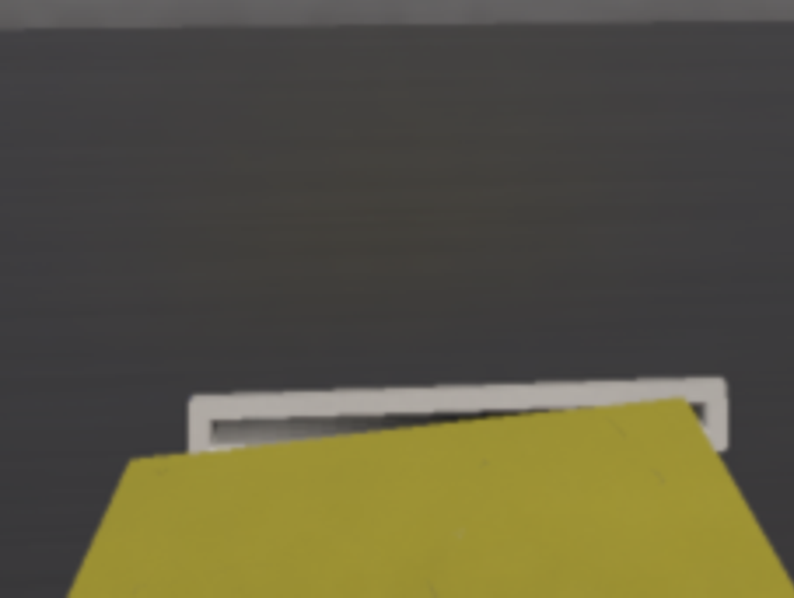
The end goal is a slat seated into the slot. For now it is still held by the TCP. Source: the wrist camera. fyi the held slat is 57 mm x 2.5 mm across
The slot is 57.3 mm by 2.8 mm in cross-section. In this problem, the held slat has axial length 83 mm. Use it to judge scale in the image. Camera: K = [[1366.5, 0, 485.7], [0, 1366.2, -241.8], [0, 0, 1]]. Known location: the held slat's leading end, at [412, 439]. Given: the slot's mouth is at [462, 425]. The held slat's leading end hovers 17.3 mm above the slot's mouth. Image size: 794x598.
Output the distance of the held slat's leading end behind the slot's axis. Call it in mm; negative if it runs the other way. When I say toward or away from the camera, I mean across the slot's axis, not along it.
-7.0
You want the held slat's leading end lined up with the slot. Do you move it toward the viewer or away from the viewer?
away
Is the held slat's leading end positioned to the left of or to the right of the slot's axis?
left
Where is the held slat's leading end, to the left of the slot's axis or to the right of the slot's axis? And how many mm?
left, 5.5 mm
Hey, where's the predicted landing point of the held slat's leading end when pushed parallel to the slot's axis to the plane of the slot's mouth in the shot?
[407, 373]
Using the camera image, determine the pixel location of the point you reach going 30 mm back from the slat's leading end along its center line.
[418, 588]
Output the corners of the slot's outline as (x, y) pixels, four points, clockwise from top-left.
[211, 422], [705, 404], [705, 429], [210, 448]
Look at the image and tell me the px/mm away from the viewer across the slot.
8.8
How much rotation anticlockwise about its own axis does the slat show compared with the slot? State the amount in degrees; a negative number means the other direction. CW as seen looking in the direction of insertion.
5
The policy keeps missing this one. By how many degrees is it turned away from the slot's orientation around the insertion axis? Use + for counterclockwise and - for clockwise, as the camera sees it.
5°
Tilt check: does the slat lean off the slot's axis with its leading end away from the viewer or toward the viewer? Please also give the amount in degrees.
away, 2°
